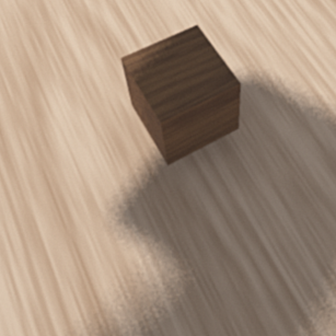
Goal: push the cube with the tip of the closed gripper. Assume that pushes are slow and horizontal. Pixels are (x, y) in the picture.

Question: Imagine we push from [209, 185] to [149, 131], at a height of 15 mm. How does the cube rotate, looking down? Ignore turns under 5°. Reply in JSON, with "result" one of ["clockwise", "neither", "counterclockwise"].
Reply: {"result": "clockwise"}
